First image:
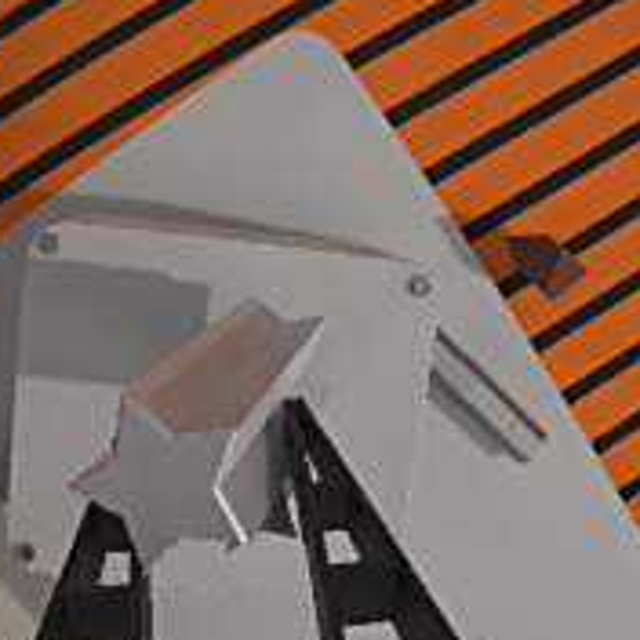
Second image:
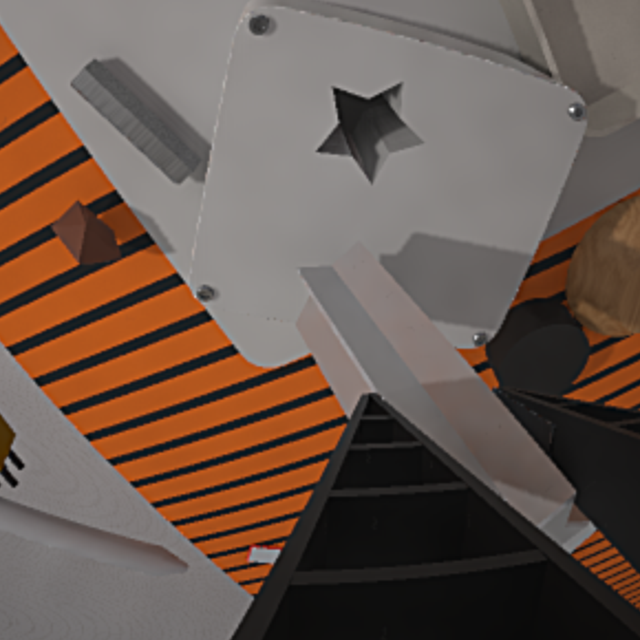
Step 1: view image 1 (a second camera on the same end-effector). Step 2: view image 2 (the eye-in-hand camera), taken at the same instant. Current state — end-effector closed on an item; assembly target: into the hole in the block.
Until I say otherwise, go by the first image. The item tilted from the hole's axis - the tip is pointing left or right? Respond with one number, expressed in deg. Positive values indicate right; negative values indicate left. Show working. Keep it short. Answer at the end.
Tip at [278, 355]
50 mm back along its center line: [224, 416]
If it were straight, that would be at [303, 409]
The difference has a component of 78.6 px left
At about 5.73 px/mm, that's 78.6 / 5.73 = 13.7 mm
Its tail end leans asin(13.7 / 50) = 16° that way, so its tip points right
Answer: +16
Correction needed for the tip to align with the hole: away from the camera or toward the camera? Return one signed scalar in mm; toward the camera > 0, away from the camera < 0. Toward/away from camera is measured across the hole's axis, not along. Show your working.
The first image: tip at [278, 355], hole at [254, 500]
The second image: tip at [338, 288], hole at [370, 130]
Let g be the gap along the axis, d the offset away from the first image's camera, and s the offset to the right in the first image
s ≈ 14.9 mm
In the first image it looks -30.9 mm out along the axis: 0.34 g + 0.94 d - 0.09 s = -30.9
In the second image it looks 32.6 mm out along the axis: 0.34 g - 0.88 d - 0.32 s = 32.6
Solving: g = 14.7 mm, d = -36.8 mm
Answer: -36.8
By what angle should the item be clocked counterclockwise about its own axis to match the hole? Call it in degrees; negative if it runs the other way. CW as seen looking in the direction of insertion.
-12
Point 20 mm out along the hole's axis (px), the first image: [259, 529]
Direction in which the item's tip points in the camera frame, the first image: [0.23, -0.24, 0.94]
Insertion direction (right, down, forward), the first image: [-0.05, -0.21, 0.98]
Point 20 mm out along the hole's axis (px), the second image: [384, 156]
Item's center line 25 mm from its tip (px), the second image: [378, 343]
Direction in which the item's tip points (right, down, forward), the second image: [-0.28, -0.45, 0.85]
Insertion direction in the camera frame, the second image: [0.00, -0.48, 0.88]
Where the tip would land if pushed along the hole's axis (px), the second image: [332, 261]
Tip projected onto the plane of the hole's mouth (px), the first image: [273, 343]
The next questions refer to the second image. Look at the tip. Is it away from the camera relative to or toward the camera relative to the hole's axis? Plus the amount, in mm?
34.1 mm away
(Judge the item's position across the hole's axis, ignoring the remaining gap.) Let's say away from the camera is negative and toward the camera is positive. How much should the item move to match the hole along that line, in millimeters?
+34.1 mm
